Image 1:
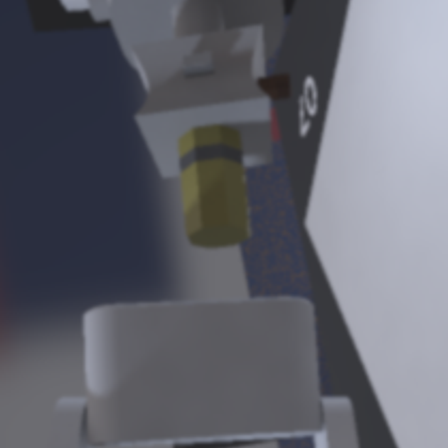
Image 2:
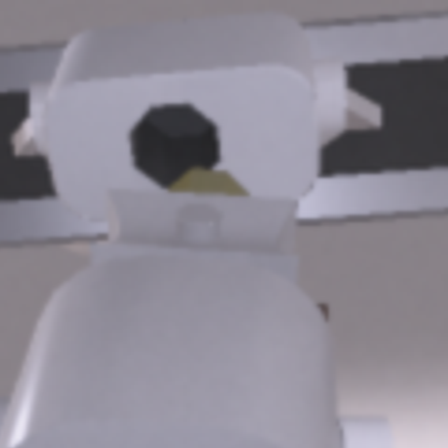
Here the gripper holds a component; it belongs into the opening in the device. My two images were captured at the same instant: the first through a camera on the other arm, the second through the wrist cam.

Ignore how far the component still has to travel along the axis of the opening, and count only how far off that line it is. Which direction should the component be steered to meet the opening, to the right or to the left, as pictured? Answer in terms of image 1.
It should be steered to the left.
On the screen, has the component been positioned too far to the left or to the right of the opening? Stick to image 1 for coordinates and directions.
It has been positioned too far to the right.
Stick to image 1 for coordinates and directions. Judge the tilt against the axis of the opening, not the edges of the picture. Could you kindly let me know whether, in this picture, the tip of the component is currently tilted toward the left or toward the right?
The tip is tilted toward the right.
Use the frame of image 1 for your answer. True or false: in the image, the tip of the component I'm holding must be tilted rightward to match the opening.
False
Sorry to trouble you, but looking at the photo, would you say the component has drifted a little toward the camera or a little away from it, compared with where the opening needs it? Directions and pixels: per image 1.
toward
